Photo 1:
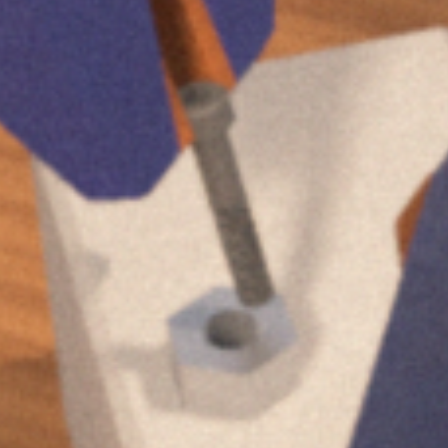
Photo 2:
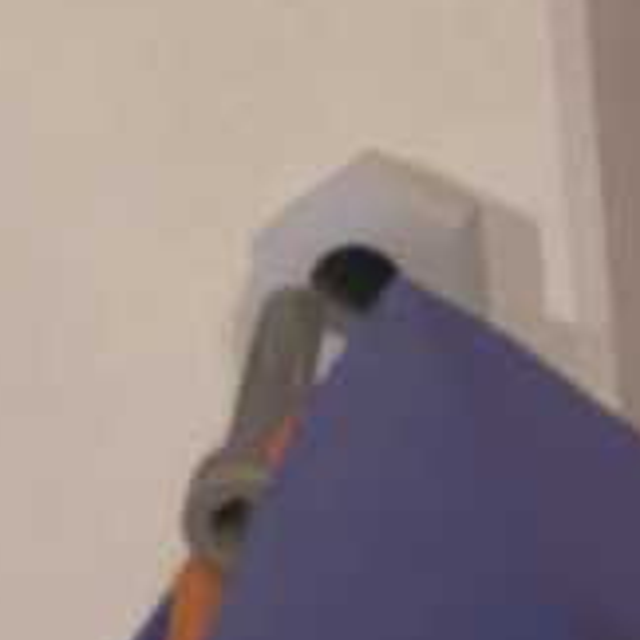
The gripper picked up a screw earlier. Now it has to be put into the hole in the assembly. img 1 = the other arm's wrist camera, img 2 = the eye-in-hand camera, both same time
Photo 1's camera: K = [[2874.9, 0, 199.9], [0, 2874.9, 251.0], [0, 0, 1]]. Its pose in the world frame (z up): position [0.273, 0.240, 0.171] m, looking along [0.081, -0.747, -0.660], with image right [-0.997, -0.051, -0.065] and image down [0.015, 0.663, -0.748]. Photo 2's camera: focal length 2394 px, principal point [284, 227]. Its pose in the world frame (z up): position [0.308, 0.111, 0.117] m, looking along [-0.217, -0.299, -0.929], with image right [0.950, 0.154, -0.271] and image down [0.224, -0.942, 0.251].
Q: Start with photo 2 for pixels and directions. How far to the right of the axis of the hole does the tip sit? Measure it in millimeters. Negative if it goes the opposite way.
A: -2
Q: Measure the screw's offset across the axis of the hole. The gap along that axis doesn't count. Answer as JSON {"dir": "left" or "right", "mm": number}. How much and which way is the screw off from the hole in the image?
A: {"dir": "left", "mm": 2}
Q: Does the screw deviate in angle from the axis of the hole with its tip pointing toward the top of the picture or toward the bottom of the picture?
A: Up
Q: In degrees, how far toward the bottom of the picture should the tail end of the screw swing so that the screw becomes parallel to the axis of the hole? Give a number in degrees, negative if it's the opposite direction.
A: -7
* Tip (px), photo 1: [257, 297]
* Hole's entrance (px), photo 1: [231, 329]
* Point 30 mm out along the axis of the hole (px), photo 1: [207, 20]
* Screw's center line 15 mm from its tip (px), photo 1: [209, 139]
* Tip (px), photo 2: [293, 314]
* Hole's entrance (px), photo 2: [357, 293]
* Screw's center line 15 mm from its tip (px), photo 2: [254, 478]
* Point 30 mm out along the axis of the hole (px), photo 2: [132, 548]
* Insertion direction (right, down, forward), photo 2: [0.27, -0.25, 0.93]
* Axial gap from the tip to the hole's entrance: 3 mm
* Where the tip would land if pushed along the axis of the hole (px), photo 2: [310, 297]
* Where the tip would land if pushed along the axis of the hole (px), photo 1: [259, 323]
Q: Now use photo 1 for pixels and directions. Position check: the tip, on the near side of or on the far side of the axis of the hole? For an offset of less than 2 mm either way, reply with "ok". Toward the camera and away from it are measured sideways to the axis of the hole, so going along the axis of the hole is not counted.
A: ok
